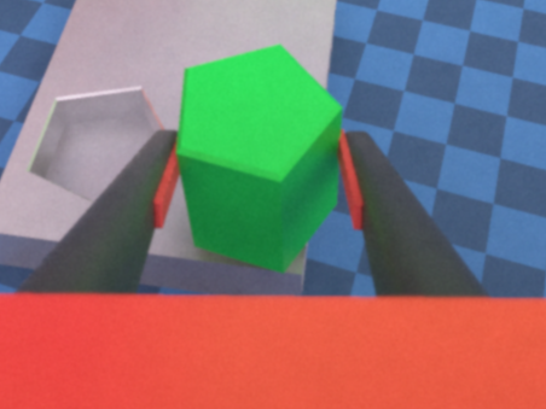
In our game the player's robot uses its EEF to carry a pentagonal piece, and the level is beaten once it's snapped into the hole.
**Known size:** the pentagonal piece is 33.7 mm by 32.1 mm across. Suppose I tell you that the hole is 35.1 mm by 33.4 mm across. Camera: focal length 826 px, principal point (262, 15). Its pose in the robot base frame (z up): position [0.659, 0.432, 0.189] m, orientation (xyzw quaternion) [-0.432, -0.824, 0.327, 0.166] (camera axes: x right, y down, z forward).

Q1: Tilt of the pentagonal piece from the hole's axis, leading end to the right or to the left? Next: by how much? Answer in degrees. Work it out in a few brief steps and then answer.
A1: Leading end at (259, 206)
30 mm back along its center line: (254, 131)
If it were straight, that would be at (258, 131)
The difference has a component of 3.8 px to the left
At about 4.86 px/mm, that's 3.8 / 4.86 = 0.8 mm
Its upper end leans asin(0.8 / 30) = 2° that way, so its leading end points to the right
Final answer: 2° right
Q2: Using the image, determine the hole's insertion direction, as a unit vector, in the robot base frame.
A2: [0.00, 0.00, -1.00]
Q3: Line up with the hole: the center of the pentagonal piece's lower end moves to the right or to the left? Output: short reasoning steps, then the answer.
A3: Leading end at (259, 206), hole at (100, 140)
Gap along the axis ≈ 2.1 mm
Pushed straight in, it lands at (259, 211)
Its miss has a component of 146.3 px to the right
Scale that way ≈ 4.18 px/mm
Offset = 146.3 / 4.18 = 35.0 mm
Final answer: left
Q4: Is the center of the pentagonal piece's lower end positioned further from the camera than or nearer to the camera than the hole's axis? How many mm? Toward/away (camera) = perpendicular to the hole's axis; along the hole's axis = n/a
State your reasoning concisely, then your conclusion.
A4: Leading end at (259, 206), hole at (100, 140)
Gap along the axis ≈ 2.1 mm
Pushed straight in, it lands at (259, 211)
Its miss has a component of 97.5 px nearer to the camera
Scale that way ≈ 3.53 px/mm
Offset = 97.5 / 3.53 = 27.6 mm
Final answer: 27.6 mm nearer
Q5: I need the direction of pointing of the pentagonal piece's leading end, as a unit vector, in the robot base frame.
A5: [-0.01, 0.02, -1.00]
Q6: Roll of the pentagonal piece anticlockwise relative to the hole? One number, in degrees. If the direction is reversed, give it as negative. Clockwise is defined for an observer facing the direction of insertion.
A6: 8
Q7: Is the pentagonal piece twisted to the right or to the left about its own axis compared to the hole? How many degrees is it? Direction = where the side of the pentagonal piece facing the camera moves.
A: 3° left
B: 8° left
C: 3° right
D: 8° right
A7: D
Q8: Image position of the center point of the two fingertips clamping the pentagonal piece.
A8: (261, 139)
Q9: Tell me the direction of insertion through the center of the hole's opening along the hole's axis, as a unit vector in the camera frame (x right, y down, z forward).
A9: [0.01, 0.68, 0.73]
